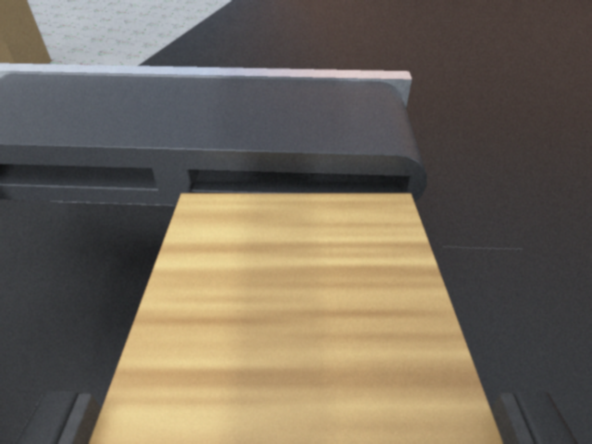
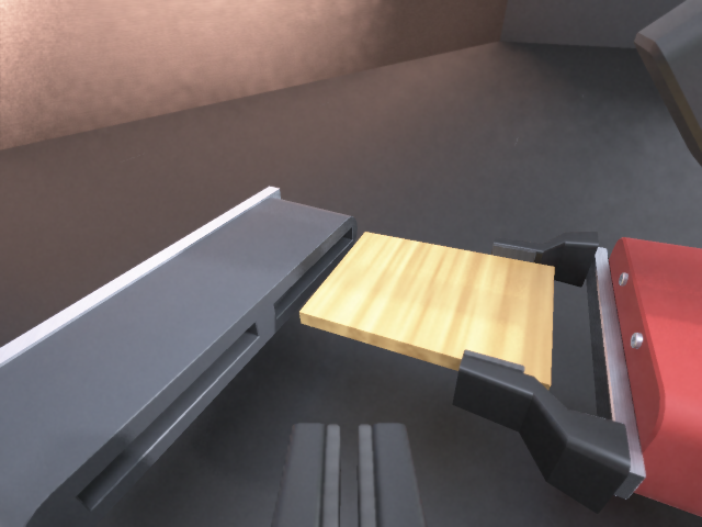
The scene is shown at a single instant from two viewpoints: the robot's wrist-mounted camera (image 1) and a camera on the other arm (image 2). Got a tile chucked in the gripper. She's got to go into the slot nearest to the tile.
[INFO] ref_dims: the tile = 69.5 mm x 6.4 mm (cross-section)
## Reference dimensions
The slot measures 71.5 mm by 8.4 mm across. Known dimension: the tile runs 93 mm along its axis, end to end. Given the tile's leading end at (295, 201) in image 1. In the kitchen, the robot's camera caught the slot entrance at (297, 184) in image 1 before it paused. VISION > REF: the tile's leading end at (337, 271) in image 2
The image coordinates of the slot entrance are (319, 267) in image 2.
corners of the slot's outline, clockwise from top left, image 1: (187, 170), (410, 176), (405, 197), (192, 190)
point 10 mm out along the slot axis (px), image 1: (296, 203)
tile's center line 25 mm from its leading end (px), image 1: (295, 259)
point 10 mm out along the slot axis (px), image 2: (337, 272)
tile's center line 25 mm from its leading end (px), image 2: (386, 282)
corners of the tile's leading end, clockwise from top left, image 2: (365, 231), (365, 241), (300, 323), (298, 311)
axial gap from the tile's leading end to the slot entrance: 10 mm
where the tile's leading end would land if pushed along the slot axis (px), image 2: (319, 265)
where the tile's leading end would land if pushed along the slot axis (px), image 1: (297, 182)
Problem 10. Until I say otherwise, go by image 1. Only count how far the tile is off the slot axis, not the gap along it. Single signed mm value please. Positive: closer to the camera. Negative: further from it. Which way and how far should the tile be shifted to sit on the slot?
-1
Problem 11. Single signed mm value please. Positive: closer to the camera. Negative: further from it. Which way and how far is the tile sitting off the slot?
1
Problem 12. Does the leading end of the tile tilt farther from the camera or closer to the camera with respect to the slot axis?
farther
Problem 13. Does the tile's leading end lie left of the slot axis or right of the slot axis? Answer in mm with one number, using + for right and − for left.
0
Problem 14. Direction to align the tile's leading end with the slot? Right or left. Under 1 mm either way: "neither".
neither
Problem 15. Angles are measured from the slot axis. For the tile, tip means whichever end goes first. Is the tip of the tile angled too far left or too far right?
Too far left
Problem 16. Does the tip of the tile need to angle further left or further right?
Further right
